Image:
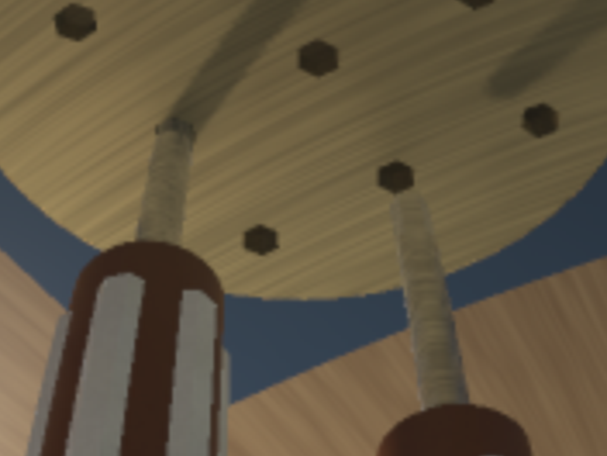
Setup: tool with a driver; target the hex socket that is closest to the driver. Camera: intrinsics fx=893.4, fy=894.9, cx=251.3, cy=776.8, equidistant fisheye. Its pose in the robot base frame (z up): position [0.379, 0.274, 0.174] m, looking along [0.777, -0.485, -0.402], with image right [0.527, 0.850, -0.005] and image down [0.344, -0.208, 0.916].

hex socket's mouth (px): (396, 177)
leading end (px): (408, 204)
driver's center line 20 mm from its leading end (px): (425, 292)
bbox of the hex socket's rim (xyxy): [377, 160, 414, 193]
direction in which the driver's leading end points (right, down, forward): [0.01, -0.93, 0.37]
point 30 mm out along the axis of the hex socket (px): (424, 297)
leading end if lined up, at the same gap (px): (403, 206)
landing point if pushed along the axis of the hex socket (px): (400, 175)
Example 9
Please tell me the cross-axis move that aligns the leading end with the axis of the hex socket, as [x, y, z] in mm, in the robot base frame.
[0.0, -0.7, 0.0]
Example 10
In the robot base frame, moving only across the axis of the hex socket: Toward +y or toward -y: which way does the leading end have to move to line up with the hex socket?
-y
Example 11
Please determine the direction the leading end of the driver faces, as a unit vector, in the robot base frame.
[-0.03, 0.03, -1.00]
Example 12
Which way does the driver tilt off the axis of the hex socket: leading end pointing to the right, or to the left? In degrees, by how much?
1° right
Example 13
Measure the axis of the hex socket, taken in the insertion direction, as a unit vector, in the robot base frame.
[0.00, 0.00, -1.00]
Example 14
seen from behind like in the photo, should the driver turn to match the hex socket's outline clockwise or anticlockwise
anticlockwise
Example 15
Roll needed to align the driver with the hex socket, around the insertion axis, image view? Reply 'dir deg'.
ccw 22
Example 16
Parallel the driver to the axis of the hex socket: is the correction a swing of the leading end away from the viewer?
yes
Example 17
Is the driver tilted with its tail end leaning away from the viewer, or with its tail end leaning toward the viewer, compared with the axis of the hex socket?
away
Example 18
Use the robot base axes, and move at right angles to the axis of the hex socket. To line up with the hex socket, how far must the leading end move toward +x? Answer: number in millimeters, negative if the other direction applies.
0.0
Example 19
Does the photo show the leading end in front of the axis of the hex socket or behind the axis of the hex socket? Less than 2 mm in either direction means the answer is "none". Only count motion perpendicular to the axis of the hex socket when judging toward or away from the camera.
none
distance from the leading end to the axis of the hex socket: 0.7 mm
